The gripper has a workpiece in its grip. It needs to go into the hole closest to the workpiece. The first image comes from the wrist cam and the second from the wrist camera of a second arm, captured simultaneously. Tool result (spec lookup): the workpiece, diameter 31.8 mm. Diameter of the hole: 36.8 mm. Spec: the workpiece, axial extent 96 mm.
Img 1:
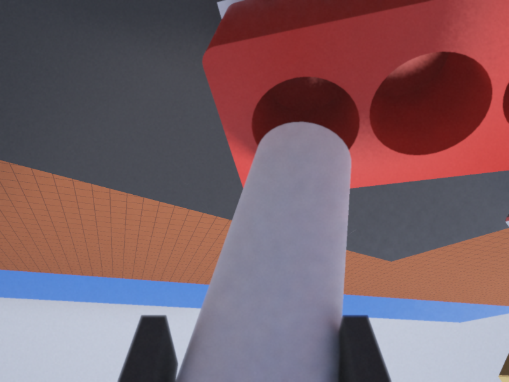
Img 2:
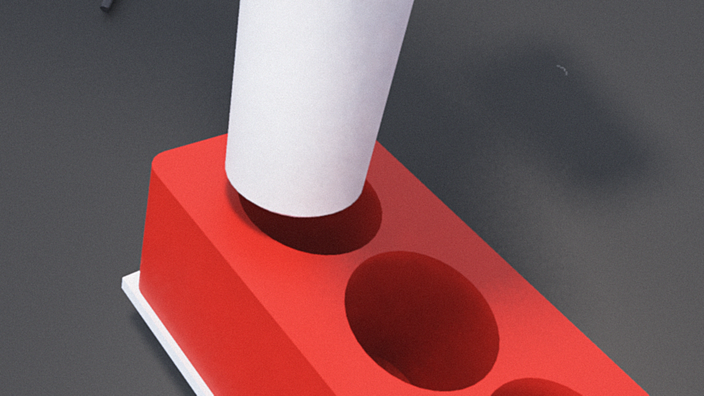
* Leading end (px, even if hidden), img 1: (303, 158)
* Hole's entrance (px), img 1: (304, 127)
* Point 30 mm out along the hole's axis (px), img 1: (304, 182)
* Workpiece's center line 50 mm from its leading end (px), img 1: (278, 282)
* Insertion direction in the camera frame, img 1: [0.10, -0.65, 0.75]
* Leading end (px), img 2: (294, 177)
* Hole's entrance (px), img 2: (312, 197)
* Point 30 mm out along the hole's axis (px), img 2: (347, 100)
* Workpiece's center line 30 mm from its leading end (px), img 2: (315, 60)
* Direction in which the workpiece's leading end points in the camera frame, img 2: [-0.20, 0.76, 0.62]
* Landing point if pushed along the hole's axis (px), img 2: (286, 202)
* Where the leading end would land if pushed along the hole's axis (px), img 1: (303, 144)
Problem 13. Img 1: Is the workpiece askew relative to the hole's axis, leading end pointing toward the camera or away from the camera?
Toward
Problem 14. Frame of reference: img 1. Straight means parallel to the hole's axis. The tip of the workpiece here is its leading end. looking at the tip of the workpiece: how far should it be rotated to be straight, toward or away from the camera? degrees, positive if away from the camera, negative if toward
+2°
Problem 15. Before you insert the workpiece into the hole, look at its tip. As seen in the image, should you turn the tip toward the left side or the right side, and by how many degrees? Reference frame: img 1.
The left side, 7 degrees
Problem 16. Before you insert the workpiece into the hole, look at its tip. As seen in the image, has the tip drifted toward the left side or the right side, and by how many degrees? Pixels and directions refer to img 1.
The right side, 7 degrees
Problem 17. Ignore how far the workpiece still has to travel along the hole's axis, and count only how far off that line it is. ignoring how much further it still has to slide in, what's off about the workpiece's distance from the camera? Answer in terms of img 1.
it's too far
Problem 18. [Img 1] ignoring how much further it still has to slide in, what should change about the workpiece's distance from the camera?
make it closer
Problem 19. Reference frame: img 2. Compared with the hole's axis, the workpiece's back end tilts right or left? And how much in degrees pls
Left, 6°
